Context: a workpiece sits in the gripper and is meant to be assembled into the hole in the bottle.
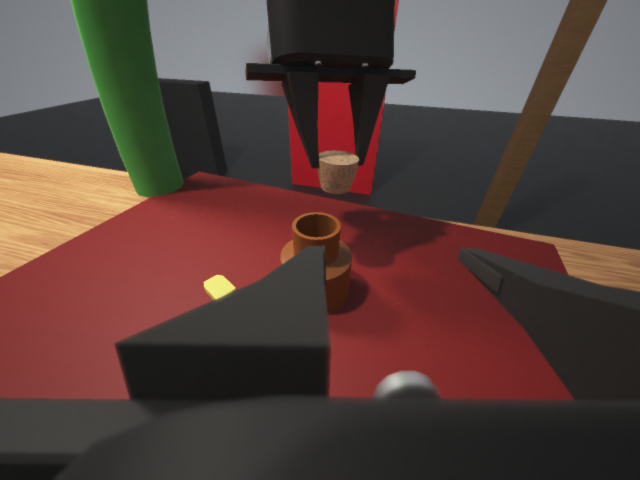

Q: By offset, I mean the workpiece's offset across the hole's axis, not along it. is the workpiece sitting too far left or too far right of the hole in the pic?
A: too far right
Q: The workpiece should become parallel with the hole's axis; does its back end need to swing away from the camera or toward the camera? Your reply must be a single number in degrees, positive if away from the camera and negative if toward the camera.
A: -1
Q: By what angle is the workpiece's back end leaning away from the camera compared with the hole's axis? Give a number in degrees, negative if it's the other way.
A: 1
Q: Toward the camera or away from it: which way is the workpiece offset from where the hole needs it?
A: Away
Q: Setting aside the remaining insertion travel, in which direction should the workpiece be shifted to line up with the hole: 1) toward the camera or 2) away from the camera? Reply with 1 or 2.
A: 1
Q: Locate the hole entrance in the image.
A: [316, 225]
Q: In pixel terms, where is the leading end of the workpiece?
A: [335, 187]
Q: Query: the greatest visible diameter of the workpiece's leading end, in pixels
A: 29 px
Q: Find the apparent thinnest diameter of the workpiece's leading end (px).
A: 12 px
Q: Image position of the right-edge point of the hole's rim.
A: [336, 225]
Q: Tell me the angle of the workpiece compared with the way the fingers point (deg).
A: 21 deg
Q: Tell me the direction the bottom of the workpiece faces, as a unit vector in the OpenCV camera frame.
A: [-0.05, 0.81, 0.59]
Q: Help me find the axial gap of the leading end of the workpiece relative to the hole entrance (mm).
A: 13 mm
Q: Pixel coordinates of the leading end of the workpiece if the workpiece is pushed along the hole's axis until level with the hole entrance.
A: [334, 200]
